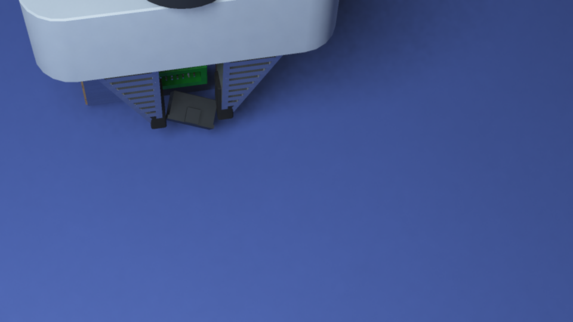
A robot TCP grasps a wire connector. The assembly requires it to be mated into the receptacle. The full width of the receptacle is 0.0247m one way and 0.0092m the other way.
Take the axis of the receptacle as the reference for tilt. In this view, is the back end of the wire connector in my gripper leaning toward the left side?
Yes
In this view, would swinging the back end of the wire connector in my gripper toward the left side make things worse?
Yes
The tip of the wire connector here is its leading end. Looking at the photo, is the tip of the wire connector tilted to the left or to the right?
To the right.
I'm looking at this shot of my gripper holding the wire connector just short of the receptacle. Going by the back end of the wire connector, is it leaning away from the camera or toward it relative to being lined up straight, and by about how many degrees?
Away from the camera, 24°
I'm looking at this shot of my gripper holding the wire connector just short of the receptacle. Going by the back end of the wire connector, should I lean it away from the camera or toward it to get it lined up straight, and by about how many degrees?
Toward the camera, 24°
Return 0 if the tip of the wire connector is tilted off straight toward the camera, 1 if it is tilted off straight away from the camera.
0
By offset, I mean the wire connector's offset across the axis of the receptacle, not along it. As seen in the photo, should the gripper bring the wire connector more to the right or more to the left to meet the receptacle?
It should bring it more to the left.
